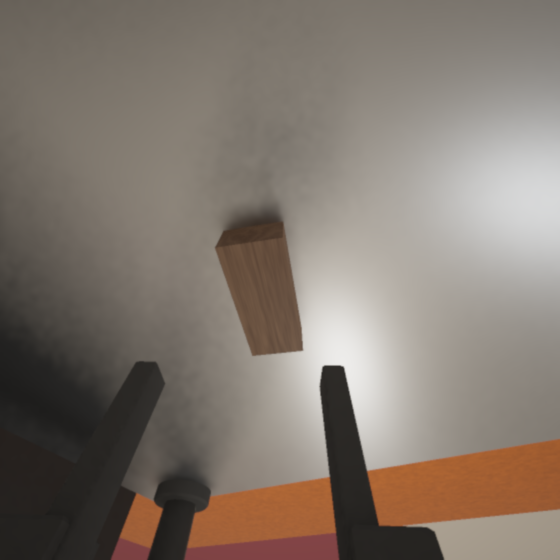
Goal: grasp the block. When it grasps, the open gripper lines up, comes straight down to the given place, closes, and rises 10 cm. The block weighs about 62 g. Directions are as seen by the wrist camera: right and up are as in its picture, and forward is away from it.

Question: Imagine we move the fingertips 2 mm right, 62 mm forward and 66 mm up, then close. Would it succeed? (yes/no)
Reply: yes

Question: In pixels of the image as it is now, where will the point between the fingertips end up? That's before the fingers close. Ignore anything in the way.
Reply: (258, 238)

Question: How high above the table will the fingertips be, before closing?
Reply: 9 mm

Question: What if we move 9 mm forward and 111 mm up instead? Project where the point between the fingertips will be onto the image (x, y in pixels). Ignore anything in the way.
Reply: (244, 118)

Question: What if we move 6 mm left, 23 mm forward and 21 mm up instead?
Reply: (235, 314)

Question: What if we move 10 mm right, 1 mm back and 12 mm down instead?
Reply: (263, 404)

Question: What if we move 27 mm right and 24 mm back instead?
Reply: (315, 400)

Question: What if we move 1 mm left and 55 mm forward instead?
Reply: (253, 341)

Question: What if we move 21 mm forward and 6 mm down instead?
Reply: (247, 369)

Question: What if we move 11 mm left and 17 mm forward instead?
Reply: (222, 361)

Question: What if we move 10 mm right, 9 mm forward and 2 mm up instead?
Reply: (266, 361)
